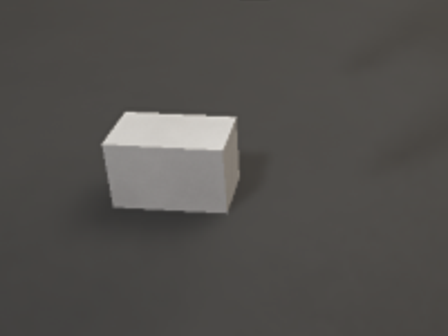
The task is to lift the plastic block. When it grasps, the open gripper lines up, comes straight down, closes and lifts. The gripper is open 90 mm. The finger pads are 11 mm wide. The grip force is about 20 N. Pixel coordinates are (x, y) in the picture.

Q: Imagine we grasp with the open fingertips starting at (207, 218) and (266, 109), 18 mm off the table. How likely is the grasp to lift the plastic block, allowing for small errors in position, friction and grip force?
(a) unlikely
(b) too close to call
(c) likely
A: b
